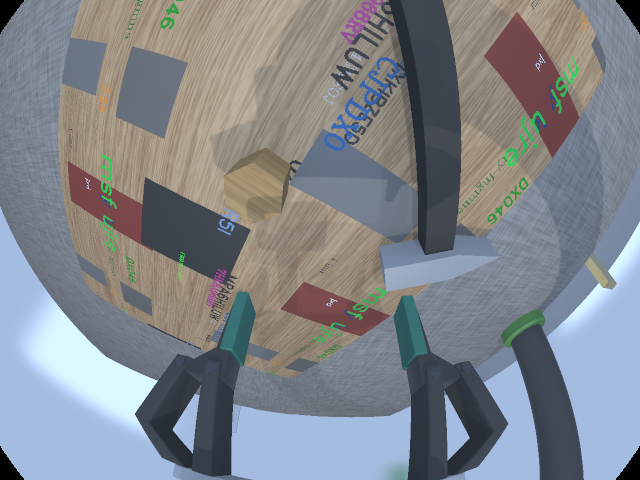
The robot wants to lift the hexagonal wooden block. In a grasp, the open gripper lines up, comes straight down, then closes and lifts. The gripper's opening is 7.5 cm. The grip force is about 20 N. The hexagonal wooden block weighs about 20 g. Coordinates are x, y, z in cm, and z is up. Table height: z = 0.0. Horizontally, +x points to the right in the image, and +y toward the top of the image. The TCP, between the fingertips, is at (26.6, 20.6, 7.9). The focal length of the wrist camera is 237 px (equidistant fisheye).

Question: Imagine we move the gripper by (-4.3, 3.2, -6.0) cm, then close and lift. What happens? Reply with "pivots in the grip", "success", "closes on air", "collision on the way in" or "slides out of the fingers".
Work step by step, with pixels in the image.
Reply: Open fingertips: (207, 196) and (317, 194)
Their height above the table: 1.9 cm
Way in: clear.
The fingers overlap it by 1.1 cm from their tips.
Width at the pads: 3.7 cm
Once gripped, the pads press on it about 5° from head-on.
Weight: about 20 g
Center of mass: (258, 184), 0.5 cm horizontally from the middle of where it's gripped
The pads can hold that.
Answer: success
